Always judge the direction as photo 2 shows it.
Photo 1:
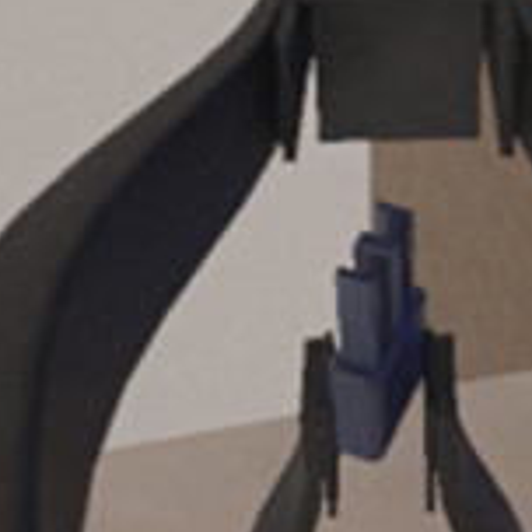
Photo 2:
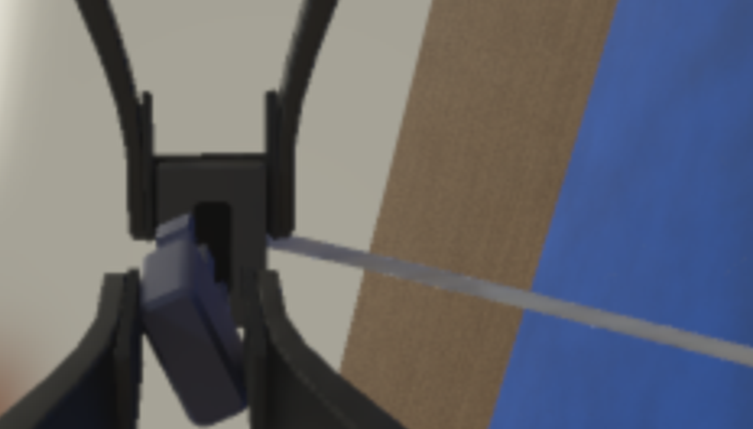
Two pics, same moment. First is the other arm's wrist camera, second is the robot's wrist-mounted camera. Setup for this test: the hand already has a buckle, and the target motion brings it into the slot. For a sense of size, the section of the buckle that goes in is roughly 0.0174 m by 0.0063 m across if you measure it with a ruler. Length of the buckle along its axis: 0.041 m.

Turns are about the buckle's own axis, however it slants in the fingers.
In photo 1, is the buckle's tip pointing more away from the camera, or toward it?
toward
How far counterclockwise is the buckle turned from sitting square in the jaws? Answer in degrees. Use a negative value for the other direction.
+24
